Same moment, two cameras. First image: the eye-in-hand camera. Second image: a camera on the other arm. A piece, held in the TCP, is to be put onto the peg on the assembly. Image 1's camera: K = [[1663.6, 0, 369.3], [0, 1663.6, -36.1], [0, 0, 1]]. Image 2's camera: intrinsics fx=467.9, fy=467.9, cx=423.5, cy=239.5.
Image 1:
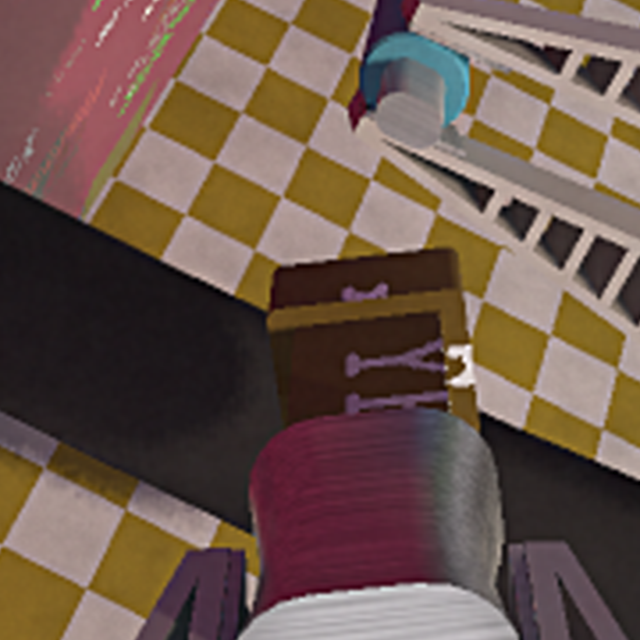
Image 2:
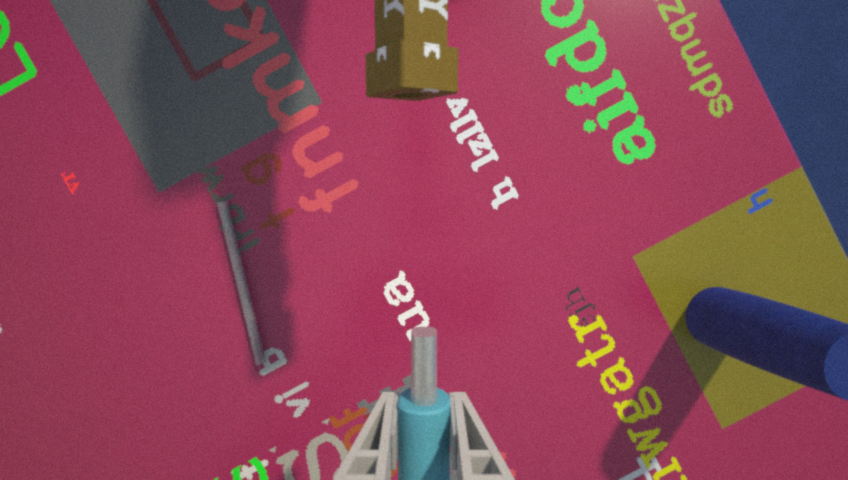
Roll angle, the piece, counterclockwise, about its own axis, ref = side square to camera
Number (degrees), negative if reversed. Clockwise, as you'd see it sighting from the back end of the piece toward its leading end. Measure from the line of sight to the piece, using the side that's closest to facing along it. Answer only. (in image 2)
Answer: +32

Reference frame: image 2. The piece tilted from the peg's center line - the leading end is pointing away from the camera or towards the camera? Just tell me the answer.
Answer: Away

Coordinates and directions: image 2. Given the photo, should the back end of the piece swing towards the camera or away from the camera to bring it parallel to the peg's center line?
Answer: Away

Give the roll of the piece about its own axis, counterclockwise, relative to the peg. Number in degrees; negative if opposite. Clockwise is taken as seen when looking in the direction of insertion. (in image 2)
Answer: +33

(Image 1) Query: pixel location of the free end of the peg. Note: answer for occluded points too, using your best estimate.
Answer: [409, 120]

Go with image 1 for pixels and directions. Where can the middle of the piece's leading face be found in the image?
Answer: [373, 326]

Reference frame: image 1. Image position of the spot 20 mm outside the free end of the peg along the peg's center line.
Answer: [402, 172]

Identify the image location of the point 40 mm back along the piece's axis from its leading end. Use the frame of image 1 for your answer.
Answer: [377, 572]

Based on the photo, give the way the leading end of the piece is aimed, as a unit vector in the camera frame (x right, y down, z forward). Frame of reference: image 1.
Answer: [-0.01, -0.25, 0.97]

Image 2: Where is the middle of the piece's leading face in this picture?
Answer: [410, 95]

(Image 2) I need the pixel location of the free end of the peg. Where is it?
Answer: [423, 331]

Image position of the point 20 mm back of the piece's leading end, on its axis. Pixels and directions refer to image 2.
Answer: [410, 4]

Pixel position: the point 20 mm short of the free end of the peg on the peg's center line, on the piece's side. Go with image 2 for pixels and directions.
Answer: [423, 251]

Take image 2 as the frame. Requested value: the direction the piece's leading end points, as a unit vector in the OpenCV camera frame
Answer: [0.00, 0.99, 0.17]

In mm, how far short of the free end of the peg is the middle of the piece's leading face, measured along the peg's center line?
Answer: 57.1 mm

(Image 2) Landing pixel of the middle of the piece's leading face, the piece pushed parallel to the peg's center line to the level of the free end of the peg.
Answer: [411, 331]

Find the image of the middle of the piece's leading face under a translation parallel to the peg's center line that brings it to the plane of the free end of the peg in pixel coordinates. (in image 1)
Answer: [399, 141]
